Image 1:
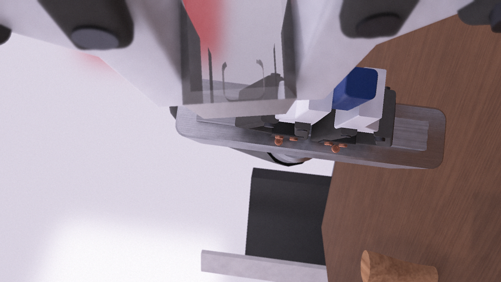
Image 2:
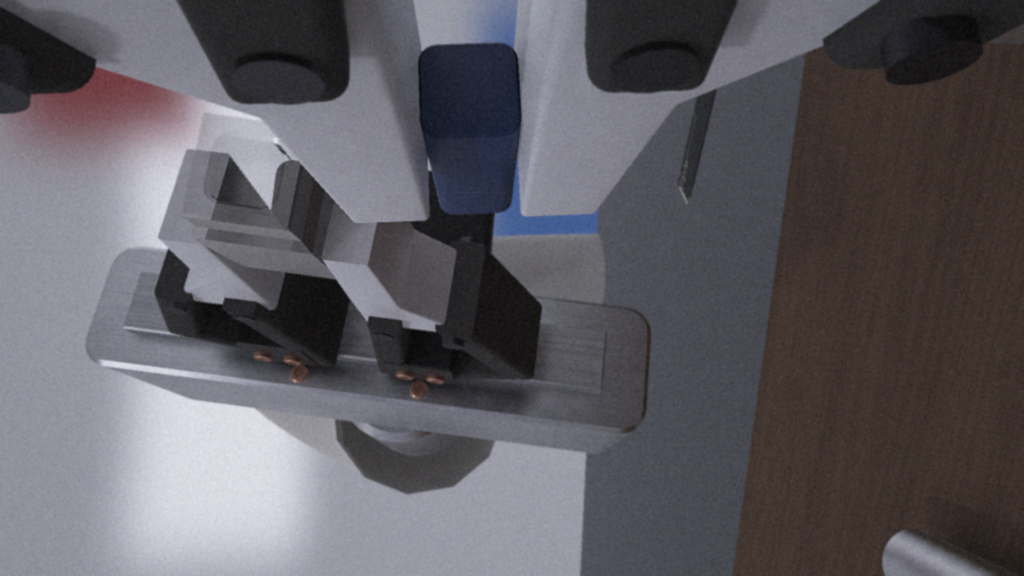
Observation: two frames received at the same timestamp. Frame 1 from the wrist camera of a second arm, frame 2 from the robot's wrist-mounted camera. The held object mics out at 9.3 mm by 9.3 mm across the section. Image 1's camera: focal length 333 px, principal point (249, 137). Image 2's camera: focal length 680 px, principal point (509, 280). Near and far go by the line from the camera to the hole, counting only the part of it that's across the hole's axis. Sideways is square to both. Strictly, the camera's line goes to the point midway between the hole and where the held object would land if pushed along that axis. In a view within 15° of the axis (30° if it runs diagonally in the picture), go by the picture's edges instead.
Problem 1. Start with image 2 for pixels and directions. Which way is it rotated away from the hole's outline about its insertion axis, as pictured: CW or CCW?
CCW
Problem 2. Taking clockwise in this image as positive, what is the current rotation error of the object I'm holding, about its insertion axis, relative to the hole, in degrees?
-11°
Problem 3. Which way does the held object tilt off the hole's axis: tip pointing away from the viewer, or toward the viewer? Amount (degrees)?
0°
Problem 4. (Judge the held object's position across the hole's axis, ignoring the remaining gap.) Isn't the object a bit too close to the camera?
Yes
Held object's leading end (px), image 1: (361, 82)
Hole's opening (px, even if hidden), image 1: (244, 83)
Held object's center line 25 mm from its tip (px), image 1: (340, 97)
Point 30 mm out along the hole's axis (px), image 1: (247, 101)
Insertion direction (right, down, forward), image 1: [-0.03, -0.05, -1.00]
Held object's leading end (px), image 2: (474, 179)
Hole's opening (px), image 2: (245, 170)
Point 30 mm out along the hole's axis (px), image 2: (144, 72)
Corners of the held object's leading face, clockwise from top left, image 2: (437, 146), (509, 143), (513, 212), (439, 215)
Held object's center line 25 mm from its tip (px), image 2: (469, 91)
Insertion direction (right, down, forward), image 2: [-0.03, 0.18, 0.98]
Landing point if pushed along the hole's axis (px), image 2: (476, 207)
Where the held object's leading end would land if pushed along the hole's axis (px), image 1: (377, 72)
